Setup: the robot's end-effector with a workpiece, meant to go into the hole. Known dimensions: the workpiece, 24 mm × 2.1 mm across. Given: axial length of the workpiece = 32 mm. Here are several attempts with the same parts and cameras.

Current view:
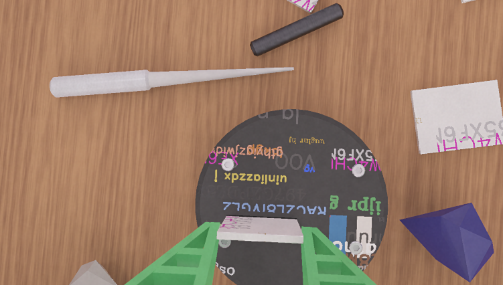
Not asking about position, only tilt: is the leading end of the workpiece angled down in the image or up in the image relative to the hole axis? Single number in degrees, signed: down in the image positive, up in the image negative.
0
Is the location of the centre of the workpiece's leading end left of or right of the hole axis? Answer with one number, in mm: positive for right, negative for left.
0.0
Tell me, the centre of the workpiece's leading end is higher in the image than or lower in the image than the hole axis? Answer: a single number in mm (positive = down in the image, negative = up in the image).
0.0
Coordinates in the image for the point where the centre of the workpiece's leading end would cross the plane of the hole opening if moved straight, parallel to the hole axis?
[261, 220]
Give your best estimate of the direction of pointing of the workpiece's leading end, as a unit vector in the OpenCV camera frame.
[0.03, 0.04, 1.00]

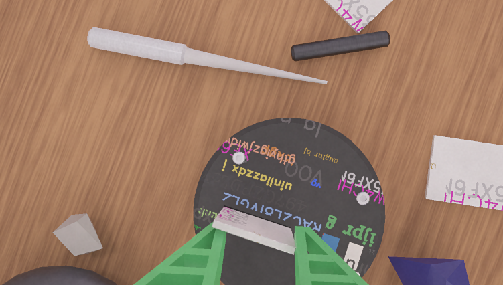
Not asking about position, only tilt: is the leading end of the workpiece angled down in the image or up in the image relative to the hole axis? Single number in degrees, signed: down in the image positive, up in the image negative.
0
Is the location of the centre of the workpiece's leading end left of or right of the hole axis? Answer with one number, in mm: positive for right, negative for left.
0.1
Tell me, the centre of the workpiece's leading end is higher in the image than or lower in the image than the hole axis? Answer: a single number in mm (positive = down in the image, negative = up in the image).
-0.1
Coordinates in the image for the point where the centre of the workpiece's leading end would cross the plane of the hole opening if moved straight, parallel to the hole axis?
[256, 219]
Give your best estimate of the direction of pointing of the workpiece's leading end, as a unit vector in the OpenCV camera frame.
[0.03, 0.04, 1.00]

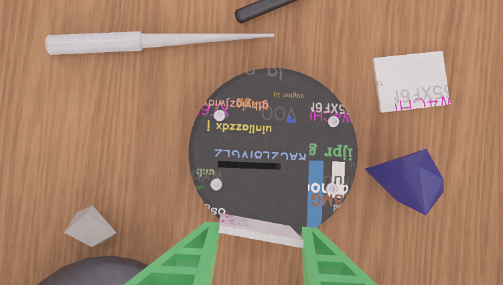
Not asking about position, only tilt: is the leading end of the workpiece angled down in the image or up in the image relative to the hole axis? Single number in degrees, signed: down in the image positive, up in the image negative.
0
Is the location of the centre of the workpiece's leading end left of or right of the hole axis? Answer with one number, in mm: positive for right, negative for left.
-0.4
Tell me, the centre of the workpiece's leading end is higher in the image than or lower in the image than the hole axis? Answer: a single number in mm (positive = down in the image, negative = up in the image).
19.3
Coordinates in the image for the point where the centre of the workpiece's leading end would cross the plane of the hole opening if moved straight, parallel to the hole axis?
[248, 216]
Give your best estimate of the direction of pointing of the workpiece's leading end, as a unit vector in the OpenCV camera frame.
[-0.05, 0.07, 1.00]

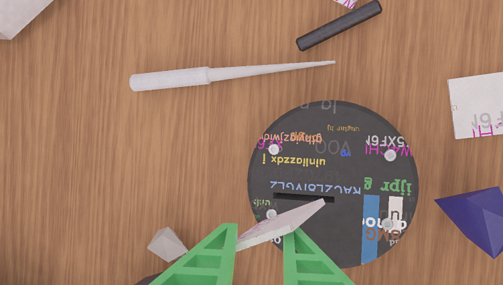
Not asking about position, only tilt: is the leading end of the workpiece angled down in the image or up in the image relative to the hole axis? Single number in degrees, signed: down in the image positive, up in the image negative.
-4
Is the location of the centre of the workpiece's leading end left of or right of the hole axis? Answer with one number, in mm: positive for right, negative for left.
0.0
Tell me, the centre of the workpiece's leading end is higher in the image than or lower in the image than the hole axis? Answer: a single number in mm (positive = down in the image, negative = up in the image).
0.2
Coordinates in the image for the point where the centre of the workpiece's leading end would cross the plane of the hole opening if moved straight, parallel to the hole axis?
[303, 198]
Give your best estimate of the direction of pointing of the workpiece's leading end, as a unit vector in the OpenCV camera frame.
[0.42, -0.10, 0.90]

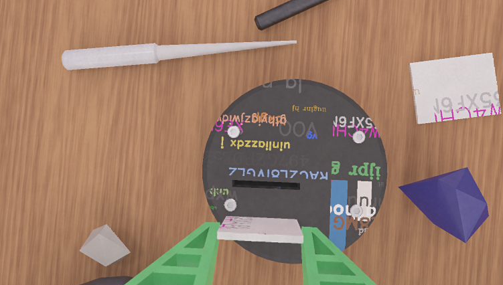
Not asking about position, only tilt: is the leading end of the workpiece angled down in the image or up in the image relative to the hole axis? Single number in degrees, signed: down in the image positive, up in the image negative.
0
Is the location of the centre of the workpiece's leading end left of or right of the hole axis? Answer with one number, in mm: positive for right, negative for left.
-1.5
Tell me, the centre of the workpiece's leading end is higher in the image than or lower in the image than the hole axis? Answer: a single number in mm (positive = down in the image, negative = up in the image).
11.6
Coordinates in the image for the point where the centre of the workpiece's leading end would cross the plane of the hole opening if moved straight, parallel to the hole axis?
[261, 217]
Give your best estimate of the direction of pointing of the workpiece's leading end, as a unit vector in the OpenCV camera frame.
[0.03, 0.04, 1.00]

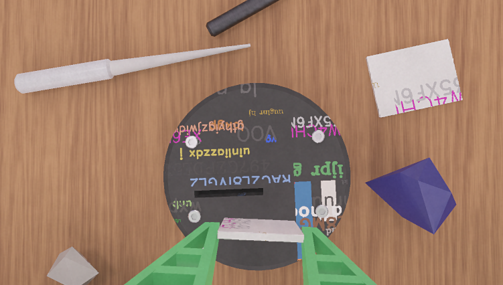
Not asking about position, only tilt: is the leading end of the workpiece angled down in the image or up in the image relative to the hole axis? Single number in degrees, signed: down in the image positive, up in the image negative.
1
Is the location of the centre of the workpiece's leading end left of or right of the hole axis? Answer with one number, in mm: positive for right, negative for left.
10.9
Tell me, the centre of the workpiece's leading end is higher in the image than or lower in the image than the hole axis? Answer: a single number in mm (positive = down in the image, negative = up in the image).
9.5
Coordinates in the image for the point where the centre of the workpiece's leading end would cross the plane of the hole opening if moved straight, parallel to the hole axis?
[259, 220]
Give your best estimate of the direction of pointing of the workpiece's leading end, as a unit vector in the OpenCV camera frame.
[0.01, 0.07, 1.00]

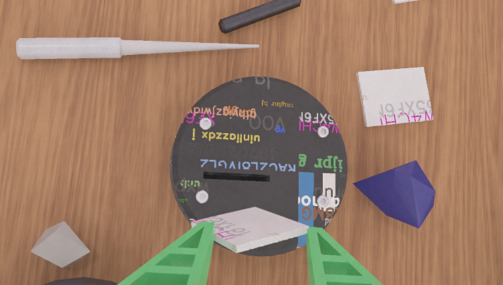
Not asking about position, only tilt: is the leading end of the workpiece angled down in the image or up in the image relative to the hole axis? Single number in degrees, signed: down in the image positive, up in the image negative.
-11
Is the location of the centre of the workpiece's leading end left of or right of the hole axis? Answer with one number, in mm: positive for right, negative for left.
-6.0
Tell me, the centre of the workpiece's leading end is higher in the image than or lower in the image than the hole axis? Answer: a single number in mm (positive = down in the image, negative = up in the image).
14.2
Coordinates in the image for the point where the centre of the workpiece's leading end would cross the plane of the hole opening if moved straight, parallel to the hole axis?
[220, 216]
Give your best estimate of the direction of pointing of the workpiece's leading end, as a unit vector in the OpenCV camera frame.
[-0.49, -0.04, 0.87]

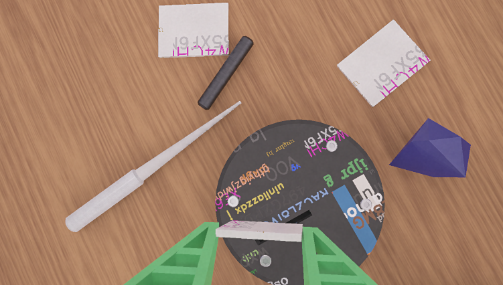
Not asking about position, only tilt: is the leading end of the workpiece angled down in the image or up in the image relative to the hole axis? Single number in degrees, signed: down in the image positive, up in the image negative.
-1
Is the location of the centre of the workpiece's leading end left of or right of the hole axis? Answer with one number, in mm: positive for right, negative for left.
-5.1
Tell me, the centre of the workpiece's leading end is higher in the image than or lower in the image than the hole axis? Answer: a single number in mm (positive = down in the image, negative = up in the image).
-2.7
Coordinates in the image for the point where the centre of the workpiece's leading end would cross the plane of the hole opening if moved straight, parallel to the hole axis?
[270, 220]
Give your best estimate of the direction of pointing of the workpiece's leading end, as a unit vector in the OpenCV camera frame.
[0.11, 0.11, 0.99]
